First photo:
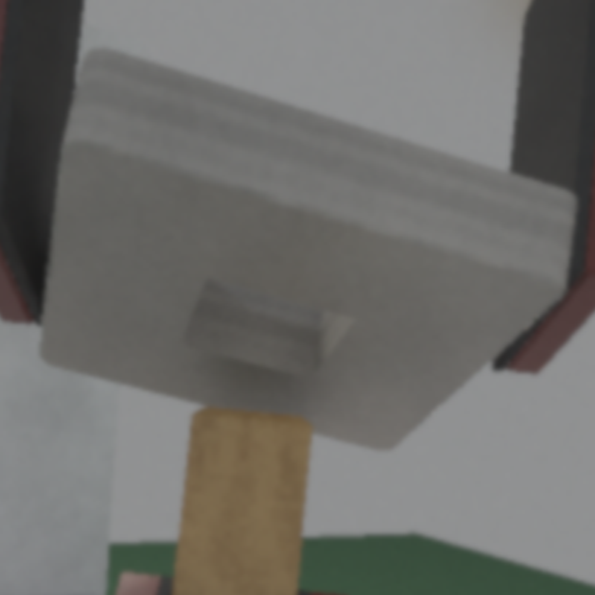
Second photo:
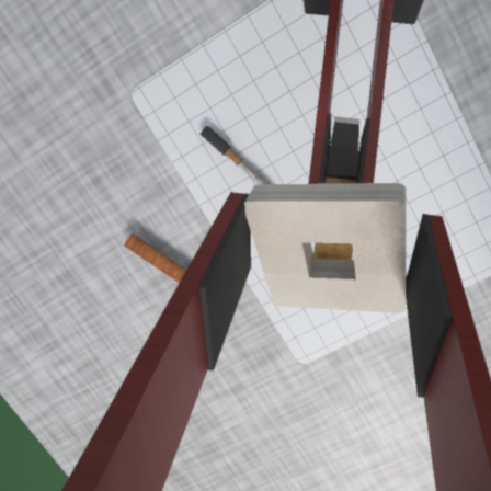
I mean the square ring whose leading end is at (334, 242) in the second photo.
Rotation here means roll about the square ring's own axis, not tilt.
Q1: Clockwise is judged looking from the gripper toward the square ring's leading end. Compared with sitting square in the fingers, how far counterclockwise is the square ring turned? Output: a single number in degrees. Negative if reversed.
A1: 11
